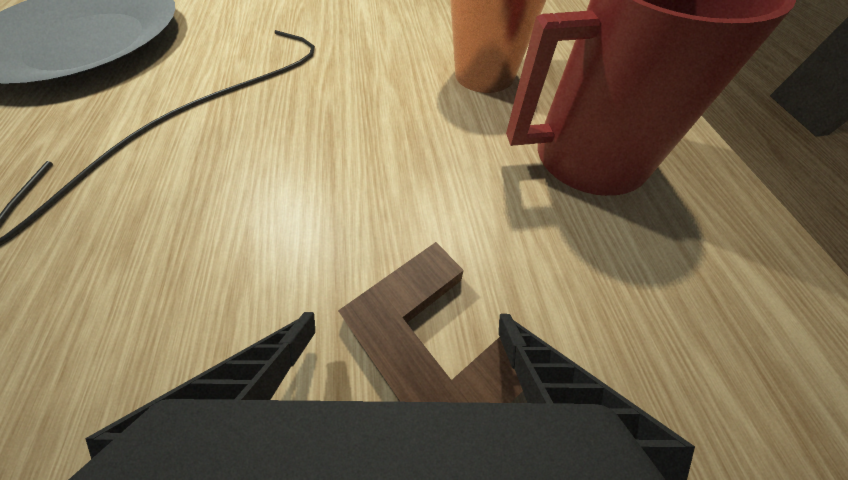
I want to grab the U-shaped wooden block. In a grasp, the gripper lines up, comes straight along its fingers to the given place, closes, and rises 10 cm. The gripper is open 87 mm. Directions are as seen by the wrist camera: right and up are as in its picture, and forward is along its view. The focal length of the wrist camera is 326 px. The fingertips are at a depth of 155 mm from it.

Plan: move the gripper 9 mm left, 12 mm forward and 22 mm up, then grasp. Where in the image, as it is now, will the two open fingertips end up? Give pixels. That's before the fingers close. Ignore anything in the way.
(305, 273) and (474, 274)

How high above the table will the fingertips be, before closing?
19 mm

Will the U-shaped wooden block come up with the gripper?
No.
